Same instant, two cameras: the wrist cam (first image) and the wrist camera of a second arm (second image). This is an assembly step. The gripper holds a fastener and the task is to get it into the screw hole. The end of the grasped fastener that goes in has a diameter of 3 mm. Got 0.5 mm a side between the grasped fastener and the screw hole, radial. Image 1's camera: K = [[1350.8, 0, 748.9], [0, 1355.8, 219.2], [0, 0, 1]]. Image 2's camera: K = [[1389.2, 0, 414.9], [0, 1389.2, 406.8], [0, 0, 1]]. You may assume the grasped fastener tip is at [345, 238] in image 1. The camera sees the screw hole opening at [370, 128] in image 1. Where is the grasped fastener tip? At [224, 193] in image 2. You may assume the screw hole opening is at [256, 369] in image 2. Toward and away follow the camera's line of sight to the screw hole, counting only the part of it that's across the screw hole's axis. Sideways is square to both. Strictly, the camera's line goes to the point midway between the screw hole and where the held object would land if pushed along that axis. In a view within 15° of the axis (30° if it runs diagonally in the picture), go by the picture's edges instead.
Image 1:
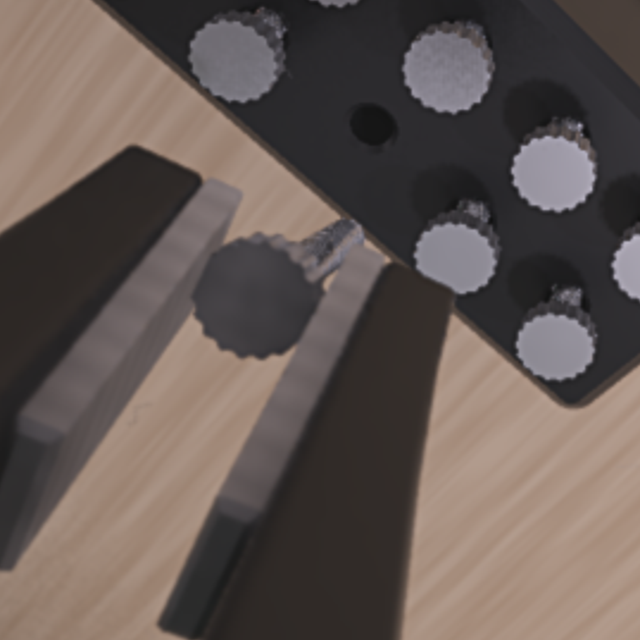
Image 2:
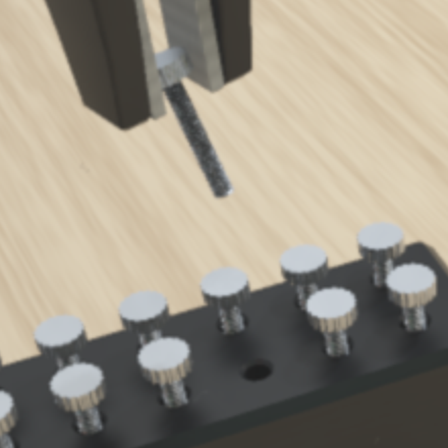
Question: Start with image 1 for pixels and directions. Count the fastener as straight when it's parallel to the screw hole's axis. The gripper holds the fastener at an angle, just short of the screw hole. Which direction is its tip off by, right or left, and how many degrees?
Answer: Right, 8 degrees
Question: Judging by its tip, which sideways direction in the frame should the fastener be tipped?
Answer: Left
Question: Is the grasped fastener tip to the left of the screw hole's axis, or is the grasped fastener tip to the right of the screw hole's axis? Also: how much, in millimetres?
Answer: Right, 2.7 mm
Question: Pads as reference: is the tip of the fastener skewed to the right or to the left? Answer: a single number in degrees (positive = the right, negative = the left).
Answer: 7
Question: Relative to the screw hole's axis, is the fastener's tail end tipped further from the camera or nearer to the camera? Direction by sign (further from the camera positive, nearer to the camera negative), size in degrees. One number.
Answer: -15
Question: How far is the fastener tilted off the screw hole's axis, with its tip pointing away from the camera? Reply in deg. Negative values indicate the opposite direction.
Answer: 15
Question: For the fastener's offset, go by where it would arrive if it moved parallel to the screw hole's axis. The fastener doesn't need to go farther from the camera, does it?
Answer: Yes, it does.
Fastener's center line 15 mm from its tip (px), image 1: [280, 282]
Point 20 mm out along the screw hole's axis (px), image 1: [307, 229]
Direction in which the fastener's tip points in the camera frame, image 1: [-0.03, -0.17, 0.99]
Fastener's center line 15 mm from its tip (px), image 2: [176, 94]
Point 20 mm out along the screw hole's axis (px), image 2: [234, 257]
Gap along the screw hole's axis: 26.7 mm
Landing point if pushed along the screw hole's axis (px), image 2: [254, 345]
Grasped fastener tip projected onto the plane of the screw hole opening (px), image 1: [421, 100]
